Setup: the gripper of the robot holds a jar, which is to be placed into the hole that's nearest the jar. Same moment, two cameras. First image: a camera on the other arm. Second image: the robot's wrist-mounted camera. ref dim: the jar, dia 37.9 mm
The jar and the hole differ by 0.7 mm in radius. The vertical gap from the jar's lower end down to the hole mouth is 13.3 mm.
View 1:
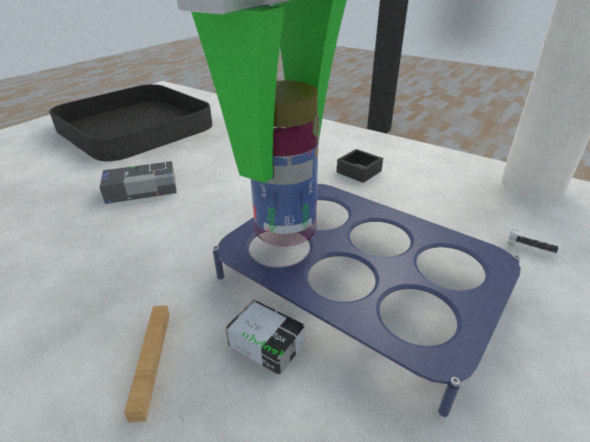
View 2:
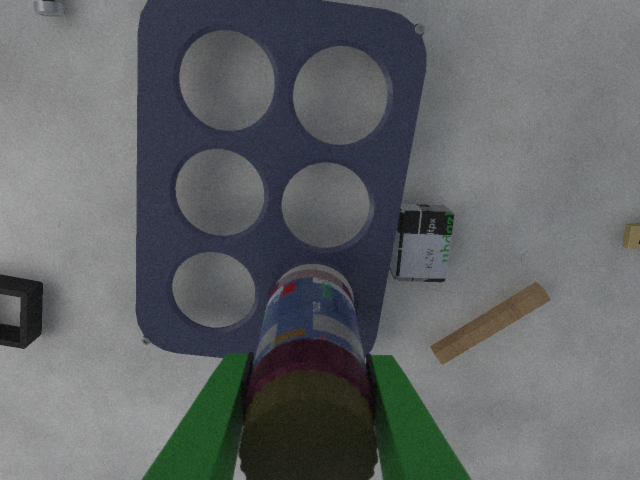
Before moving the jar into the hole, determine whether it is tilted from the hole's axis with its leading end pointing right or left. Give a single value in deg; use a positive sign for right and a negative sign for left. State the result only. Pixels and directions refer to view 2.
0
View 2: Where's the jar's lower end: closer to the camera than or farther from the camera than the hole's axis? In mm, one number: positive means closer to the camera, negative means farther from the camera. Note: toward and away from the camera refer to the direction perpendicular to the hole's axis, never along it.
4
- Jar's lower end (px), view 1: [285, 229]
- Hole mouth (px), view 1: [279, 244]
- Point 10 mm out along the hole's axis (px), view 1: [278, 232]
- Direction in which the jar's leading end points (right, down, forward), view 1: [0.01, 0.82, 0.58]
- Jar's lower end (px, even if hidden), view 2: [310, 307]
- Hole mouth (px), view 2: [312, 303]
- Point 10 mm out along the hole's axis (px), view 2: [312, 313]
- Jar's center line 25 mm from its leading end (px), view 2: [310, 336]
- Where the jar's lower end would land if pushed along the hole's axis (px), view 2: [310, 294]
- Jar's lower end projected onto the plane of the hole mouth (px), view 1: [286, 246]
